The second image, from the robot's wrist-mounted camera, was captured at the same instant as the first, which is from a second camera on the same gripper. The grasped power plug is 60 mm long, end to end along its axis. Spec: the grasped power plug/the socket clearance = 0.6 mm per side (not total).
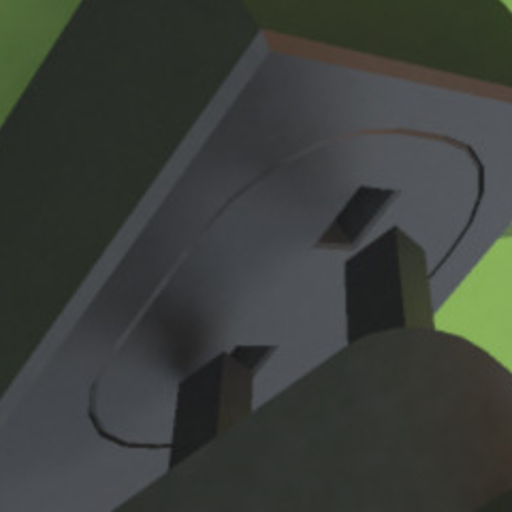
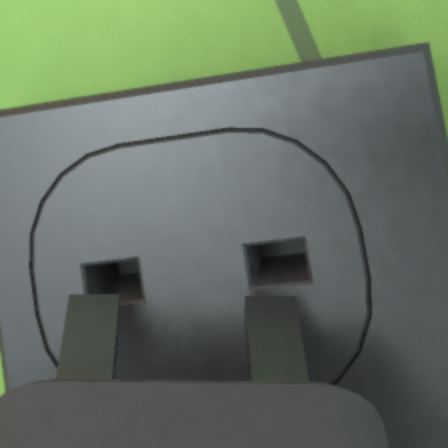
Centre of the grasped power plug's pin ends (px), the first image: (297, 315)
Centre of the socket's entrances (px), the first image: (295, 298)
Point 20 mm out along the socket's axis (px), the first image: (400, 483)
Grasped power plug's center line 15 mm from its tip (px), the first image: (296, 449)
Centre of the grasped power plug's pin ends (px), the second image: (181, 304)
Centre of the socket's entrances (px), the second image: (193, 273)
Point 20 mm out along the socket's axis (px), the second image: (163, 318)
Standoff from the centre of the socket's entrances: 3.3 mm
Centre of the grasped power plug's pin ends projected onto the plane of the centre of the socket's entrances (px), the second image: (186, 297)
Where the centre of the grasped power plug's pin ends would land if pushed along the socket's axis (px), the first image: (282, 287)
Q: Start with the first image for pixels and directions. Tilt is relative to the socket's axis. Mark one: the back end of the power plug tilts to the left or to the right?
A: left
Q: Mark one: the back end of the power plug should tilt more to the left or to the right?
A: right
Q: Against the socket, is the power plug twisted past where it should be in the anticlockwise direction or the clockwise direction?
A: clockwise
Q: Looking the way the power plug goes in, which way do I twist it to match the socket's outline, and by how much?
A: Counterclockwise, 11.8°
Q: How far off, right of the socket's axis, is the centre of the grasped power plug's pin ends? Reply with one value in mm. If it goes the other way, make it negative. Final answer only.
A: -0.6
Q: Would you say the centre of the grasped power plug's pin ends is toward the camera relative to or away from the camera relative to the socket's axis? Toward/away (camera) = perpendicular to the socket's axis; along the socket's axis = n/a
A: Toward
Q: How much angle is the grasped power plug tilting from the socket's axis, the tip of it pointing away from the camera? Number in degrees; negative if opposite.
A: 23.2
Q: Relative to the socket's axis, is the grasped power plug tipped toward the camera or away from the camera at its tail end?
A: Toward
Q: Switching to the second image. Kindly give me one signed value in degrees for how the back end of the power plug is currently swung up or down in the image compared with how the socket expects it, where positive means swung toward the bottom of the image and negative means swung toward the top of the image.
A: +29.6°
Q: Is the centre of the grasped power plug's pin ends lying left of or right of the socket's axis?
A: Left
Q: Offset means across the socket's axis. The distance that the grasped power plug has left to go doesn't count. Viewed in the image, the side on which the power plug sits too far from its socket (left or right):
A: Left
